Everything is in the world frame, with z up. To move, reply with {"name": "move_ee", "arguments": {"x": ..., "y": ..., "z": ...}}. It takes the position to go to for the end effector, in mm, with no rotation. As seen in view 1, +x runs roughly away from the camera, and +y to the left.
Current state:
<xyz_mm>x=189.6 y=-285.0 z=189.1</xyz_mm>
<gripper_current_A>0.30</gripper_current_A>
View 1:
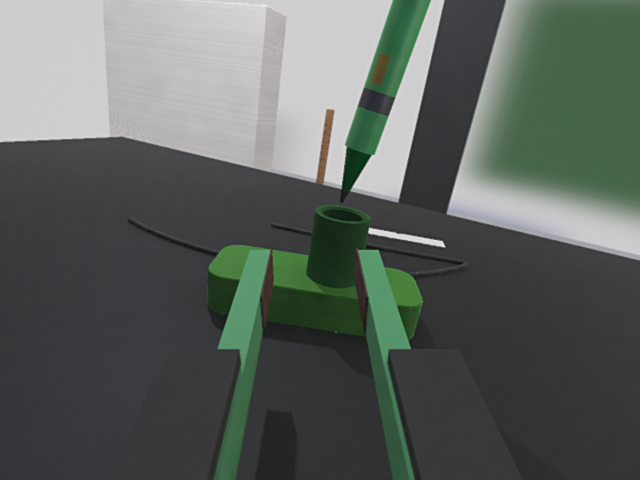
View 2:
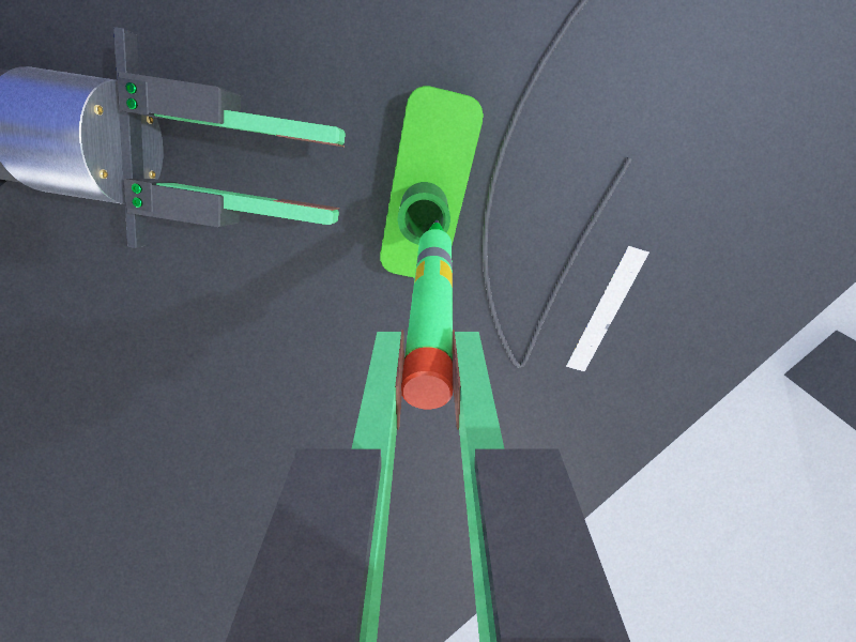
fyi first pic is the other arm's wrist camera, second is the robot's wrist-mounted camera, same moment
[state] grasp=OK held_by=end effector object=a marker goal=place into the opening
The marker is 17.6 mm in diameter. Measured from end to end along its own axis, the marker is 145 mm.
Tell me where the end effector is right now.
x=189.6 y=-285.0 z=189.1

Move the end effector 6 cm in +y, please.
{"name": "move_ee", "arguments": {"x": 189.6, "y": -225.0, "z": 189.1}}
